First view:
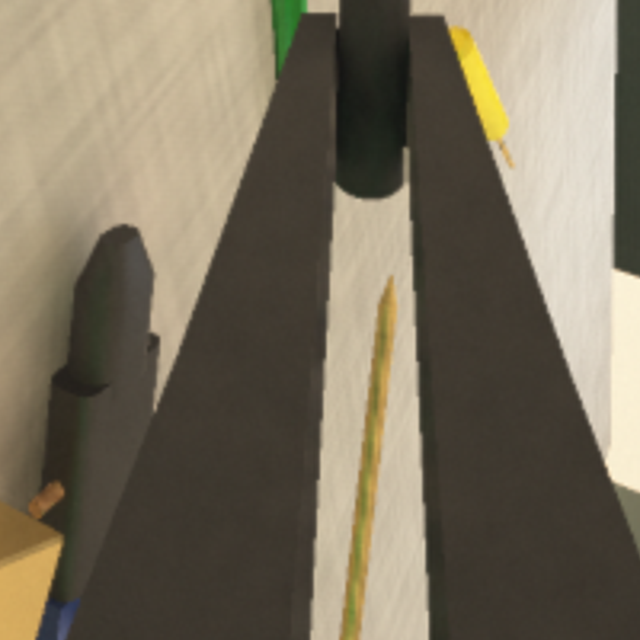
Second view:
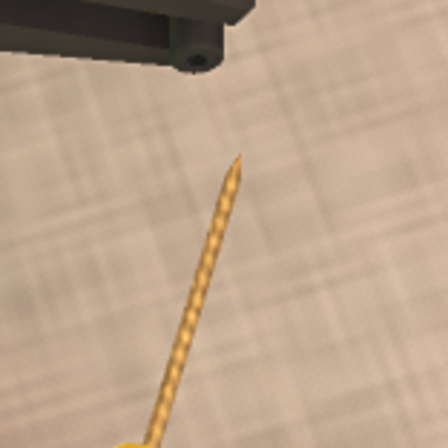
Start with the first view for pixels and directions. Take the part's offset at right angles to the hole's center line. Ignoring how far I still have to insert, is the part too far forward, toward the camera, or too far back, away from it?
It's too far back.

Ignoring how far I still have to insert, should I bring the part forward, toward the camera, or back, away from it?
I should bring it forward.

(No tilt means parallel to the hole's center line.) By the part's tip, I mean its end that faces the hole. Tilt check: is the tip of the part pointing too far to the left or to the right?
right

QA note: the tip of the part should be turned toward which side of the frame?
Left

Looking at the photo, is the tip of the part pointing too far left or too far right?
It's pointing too far right.

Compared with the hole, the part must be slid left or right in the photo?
Left

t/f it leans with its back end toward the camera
true

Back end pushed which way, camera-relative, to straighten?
Away from the camera.
